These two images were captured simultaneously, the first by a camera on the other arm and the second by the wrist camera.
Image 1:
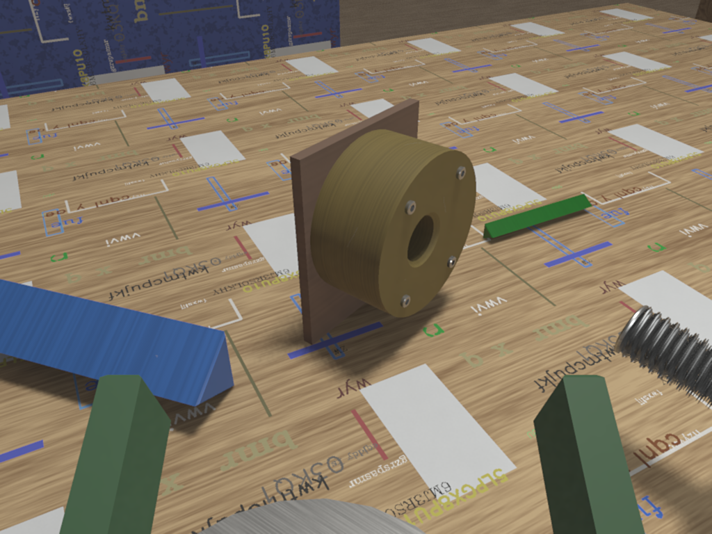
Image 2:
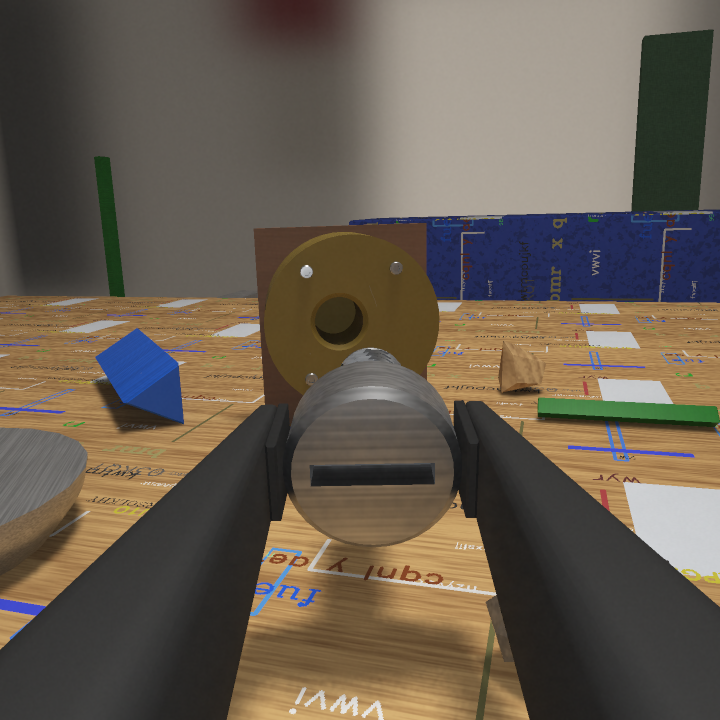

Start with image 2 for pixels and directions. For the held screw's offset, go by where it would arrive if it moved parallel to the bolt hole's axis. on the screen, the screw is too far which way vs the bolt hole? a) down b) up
a

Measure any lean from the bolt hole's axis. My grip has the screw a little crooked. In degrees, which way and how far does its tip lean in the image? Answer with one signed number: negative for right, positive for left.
-8°

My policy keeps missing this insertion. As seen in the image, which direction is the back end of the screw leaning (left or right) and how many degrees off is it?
Left, 8 degrees

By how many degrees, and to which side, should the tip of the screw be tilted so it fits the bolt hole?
8° to the left

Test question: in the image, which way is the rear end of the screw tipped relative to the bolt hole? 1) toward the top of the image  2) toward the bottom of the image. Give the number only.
2

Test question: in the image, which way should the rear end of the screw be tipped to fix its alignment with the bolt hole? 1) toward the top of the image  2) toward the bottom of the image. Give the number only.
1
